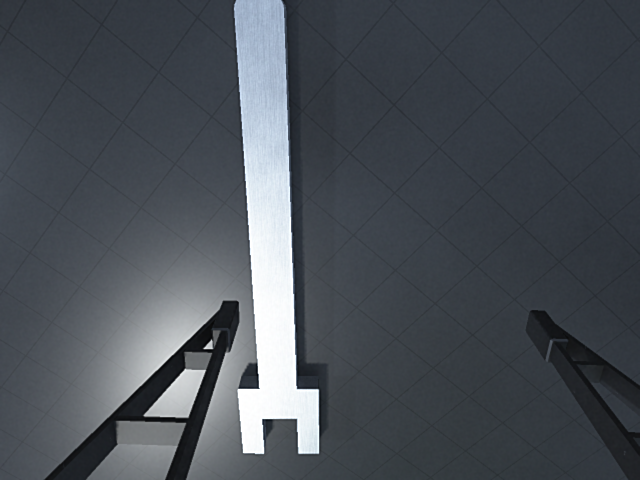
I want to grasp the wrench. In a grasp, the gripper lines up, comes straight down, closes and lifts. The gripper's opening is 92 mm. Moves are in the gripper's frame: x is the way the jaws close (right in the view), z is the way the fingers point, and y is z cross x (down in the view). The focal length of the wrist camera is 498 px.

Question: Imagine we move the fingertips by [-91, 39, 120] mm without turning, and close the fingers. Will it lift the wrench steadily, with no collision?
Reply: No

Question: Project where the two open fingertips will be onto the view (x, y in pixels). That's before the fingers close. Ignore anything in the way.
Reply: [117, 257] and [277, 262]
